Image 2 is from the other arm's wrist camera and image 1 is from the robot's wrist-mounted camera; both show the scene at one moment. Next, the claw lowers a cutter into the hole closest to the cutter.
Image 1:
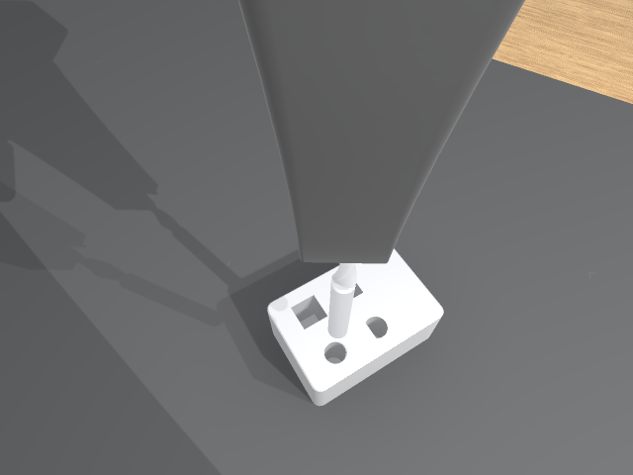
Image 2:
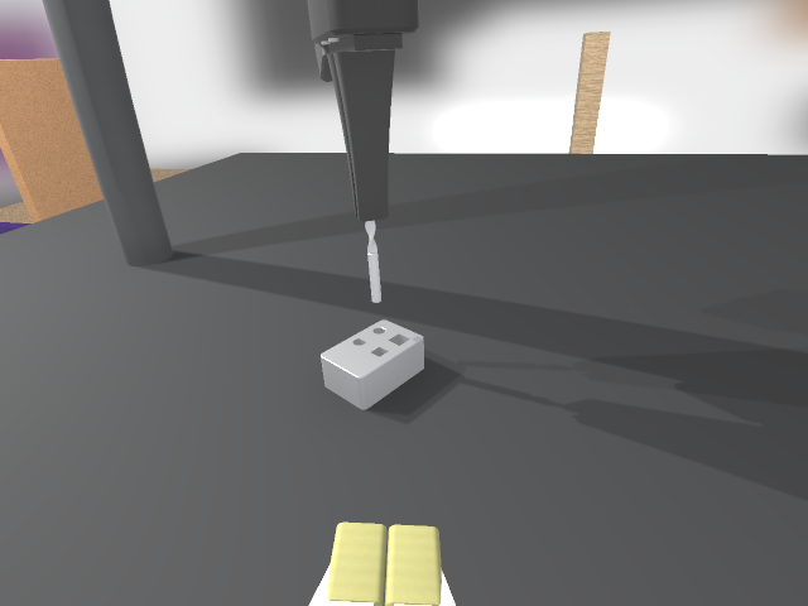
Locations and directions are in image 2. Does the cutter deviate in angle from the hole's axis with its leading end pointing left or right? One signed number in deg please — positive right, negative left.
0.5
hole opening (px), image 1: x=335, y=352
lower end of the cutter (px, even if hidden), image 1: x=337, y=329
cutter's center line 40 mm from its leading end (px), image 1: x=344, y=271
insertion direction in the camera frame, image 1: [0.00, 0.53, 0.85]
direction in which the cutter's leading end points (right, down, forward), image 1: [0.00, 0.53, 0.85]
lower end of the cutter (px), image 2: x=376, y=301
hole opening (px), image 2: x=379, y=330
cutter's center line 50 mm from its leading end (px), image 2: x=370, y=228
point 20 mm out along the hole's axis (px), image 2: x=377, y=304
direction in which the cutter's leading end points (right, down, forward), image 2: [0.05, 0.88, 0.47]
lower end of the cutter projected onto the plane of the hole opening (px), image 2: x=379, y=330
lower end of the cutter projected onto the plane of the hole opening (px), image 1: x=335, y=352
